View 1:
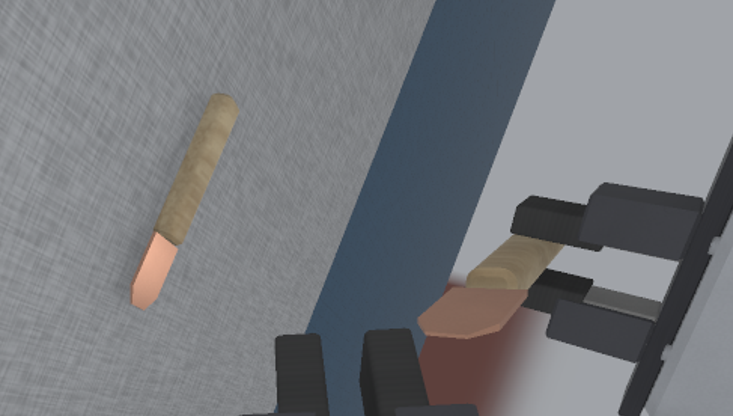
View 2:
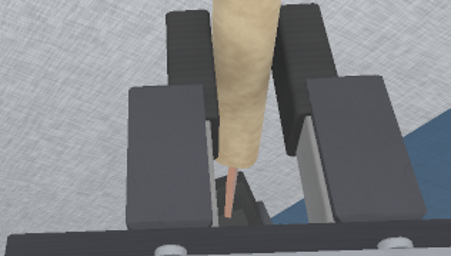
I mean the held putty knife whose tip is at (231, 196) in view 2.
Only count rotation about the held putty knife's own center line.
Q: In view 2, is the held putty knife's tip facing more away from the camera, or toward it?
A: away
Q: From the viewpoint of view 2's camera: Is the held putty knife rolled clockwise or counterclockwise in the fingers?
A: clockwise
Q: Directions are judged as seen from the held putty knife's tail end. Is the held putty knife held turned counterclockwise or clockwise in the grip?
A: clockwise
